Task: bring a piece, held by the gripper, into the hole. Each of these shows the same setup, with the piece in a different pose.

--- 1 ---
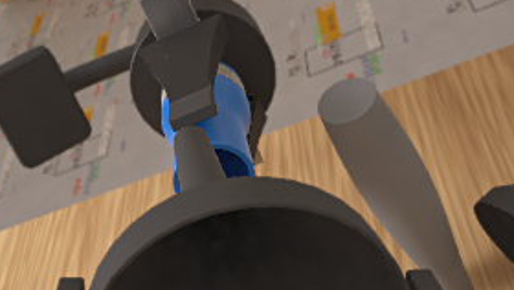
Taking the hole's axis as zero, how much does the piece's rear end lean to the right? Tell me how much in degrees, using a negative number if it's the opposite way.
5

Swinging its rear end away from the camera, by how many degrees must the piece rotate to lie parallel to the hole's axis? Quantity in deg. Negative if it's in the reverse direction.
-1

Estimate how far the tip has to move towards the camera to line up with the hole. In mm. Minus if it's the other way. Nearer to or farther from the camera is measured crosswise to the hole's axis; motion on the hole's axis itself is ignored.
-15
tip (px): [191, 142]
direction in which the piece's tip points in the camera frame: [-0.10, -0.32, 0.94]

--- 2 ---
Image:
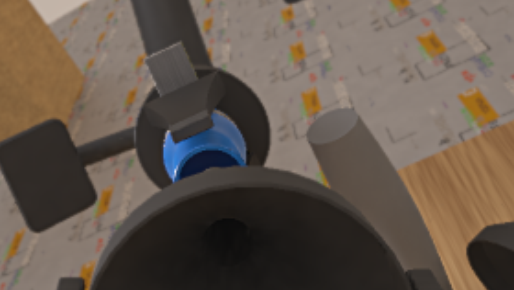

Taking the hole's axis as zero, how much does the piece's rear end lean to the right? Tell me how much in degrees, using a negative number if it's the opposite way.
0

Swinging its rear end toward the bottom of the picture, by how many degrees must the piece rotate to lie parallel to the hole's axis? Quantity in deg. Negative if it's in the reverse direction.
-5

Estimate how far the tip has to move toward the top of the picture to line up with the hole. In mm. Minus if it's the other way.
-4
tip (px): [215, 184]
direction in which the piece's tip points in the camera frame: [-0.01, -0.16, 0.99]

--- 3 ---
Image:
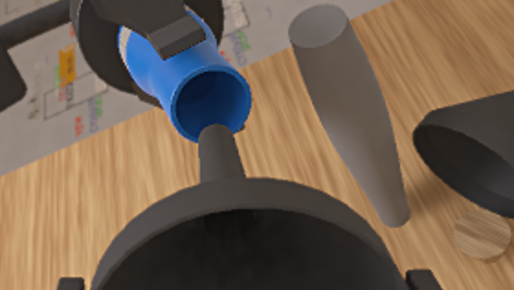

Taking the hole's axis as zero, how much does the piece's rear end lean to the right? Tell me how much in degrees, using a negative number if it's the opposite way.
-13

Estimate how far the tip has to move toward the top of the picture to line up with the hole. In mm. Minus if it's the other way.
11
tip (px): [216, 140]
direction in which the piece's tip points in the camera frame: [0.00, -0.33, 0.94]
